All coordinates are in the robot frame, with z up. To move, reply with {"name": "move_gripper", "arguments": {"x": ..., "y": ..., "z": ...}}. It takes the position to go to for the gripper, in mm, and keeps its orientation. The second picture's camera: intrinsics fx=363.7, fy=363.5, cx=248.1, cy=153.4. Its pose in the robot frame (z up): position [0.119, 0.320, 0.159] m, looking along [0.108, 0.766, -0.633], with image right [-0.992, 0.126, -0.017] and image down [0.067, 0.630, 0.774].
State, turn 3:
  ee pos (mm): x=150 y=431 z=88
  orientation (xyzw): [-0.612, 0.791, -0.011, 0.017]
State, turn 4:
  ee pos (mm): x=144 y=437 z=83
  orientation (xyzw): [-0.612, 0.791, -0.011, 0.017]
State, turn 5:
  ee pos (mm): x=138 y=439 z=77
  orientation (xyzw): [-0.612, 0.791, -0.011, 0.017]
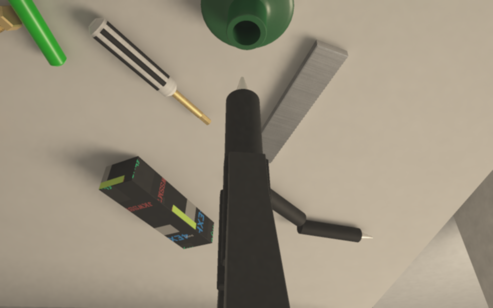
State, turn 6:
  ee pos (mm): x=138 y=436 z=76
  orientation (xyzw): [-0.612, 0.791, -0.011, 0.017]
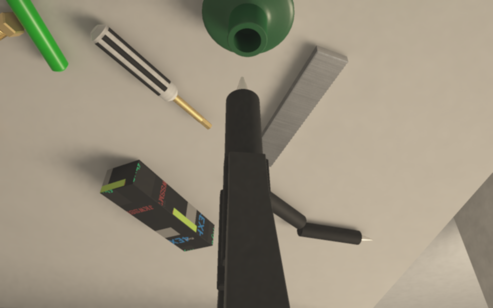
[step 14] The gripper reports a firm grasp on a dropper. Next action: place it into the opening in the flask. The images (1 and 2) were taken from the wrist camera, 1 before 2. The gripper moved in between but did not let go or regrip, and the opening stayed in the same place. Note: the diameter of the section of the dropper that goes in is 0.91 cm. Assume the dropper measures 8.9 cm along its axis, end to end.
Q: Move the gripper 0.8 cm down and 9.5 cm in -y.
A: {"name": "move_gripper", "arguments": {"x": 138, "y": 341, "z": 68}}
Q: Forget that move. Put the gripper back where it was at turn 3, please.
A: {"name": "move_gripper", "arguments": {"x": 150, "y": 431, "z": 88}}
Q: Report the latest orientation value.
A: [-0.612, 0.791, -0.011, 0.017]
